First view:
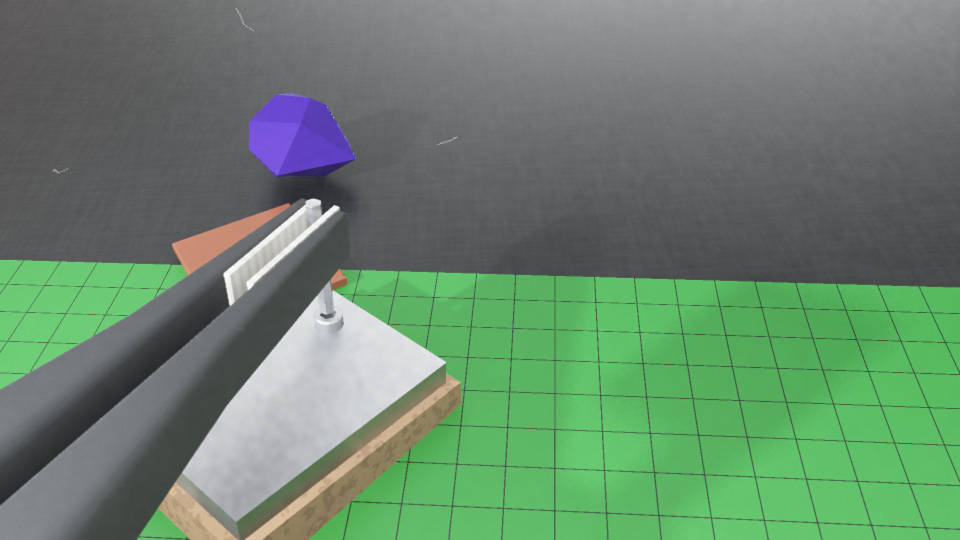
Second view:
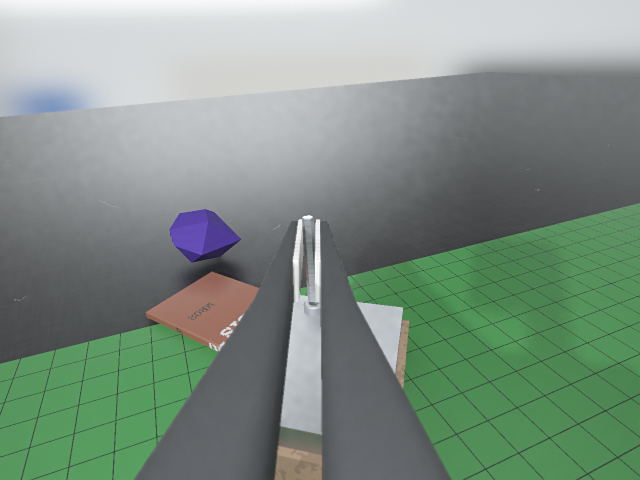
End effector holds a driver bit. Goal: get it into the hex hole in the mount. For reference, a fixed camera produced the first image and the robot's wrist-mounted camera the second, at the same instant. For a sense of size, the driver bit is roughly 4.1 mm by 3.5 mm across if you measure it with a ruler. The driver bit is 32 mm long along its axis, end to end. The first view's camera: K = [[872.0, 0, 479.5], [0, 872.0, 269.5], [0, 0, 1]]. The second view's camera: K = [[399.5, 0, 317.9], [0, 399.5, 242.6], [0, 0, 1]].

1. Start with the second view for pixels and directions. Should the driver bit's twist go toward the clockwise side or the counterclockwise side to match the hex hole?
clockwise
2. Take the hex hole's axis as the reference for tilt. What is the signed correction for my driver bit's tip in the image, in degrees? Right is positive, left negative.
-2°
